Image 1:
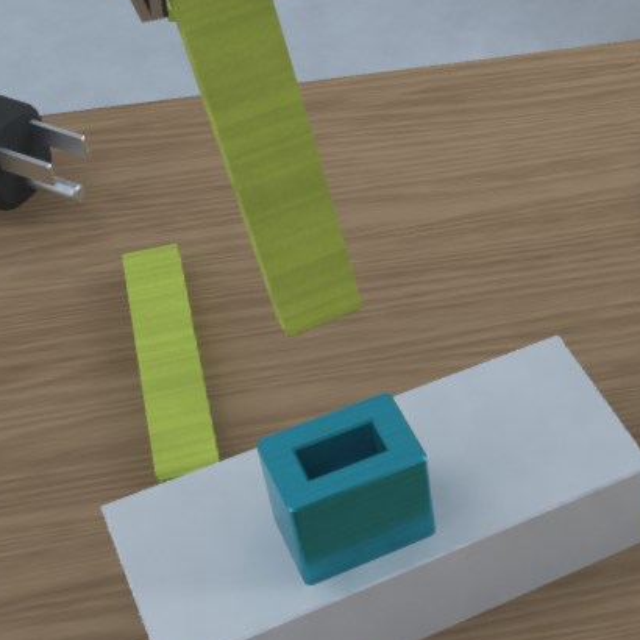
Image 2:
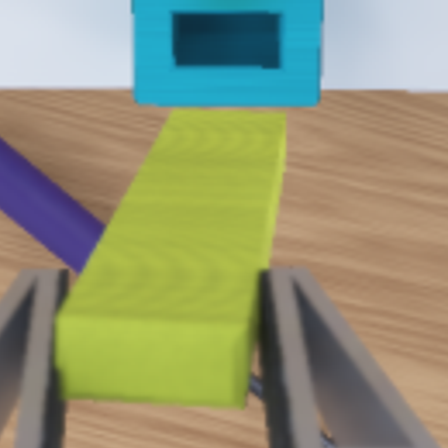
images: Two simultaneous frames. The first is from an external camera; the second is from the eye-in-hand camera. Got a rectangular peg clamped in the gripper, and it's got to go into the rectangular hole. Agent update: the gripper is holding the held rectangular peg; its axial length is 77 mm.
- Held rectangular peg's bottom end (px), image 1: (321, 316)
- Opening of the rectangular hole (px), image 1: (341, 448)
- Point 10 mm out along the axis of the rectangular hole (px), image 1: (334, 412)
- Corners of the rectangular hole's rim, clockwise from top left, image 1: (294, 449), (371, 419), (387, 448), (309, 478)
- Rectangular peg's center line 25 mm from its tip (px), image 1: (283, 196)
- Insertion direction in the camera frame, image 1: [-0.03, 0.73, 0.68]
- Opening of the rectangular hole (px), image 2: (227, 41)
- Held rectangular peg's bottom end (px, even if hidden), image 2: (229, 134)
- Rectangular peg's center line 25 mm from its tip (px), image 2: (212, 185)
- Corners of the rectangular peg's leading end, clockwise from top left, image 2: (181, 114), (279, 118), (278, 153), (181, 149)
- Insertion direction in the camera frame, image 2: [0.05, -0.35, 0.93]
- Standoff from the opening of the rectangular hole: 34.9 mm
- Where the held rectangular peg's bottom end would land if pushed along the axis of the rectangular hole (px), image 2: (230, 47)
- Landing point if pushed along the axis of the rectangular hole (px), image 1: (345, 450)
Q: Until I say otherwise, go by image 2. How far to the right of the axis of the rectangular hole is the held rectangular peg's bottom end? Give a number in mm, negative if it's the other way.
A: 0.6
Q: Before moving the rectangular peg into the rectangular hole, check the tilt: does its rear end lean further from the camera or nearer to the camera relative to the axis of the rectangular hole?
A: Nearer
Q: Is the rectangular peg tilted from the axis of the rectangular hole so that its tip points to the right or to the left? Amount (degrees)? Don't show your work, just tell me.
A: Right, 4°
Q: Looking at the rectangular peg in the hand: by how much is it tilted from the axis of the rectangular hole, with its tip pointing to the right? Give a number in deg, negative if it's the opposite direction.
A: 4
